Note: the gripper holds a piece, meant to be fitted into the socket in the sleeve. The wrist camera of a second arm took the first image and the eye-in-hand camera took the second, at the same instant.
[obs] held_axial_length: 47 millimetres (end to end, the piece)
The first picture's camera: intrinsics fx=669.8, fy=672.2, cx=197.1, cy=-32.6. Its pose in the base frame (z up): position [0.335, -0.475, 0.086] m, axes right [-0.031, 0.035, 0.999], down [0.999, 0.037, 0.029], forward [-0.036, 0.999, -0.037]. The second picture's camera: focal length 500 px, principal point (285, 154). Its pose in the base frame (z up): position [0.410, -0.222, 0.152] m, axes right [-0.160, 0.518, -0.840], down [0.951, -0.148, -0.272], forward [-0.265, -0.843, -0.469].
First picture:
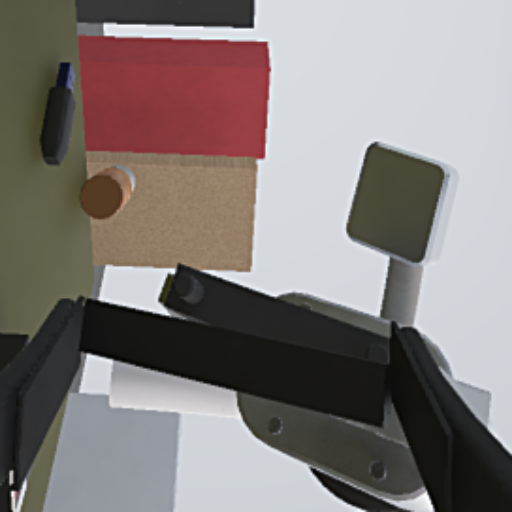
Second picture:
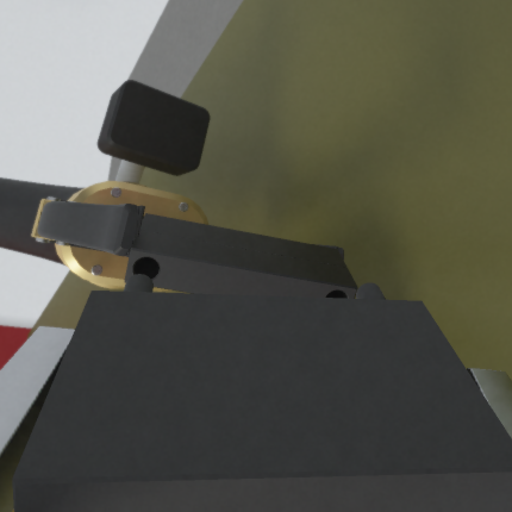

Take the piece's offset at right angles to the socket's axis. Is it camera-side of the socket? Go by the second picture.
Yes.
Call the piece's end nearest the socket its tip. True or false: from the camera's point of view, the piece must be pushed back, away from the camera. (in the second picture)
True
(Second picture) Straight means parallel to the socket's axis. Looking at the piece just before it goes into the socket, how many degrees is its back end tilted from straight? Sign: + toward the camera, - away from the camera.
-5°
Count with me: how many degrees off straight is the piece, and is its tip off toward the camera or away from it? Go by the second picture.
5 degrees, toward the camera.
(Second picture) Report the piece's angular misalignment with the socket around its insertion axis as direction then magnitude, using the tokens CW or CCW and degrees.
CCW 8
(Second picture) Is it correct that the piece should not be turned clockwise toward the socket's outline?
No
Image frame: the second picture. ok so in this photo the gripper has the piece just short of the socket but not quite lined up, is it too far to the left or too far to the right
too far to the right
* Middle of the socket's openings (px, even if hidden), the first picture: (251, 359)
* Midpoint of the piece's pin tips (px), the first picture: (274, 318)
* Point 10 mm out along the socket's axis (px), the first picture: (262, 360)
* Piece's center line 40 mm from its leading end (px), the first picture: (299, 340)
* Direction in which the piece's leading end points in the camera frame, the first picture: [-0.26, -0.56, -0.78]
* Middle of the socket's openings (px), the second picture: (244, 285)
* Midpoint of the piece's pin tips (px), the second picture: (257, 288)
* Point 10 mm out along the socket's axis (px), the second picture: (246, 307)
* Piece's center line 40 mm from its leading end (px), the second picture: (280, 458)
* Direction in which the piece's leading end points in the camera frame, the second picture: [-0.13, -0.31, 0.94]
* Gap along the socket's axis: 17.1 mm
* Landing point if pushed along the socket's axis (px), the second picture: (253, 253)
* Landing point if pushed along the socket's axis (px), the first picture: (257, 312)
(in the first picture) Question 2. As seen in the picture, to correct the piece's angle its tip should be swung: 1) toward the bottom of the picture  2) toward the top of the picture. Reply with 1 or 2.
1
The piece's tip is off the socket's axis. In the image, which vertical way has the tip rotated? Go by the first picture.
Up
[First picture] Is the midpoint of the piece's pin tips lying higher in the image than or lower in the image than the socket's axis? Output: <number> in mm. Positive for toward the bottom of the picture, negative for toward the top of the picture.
-8.5
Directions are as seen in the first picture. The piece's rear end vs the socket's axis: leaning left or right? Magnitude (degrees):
Left, 2 degrees
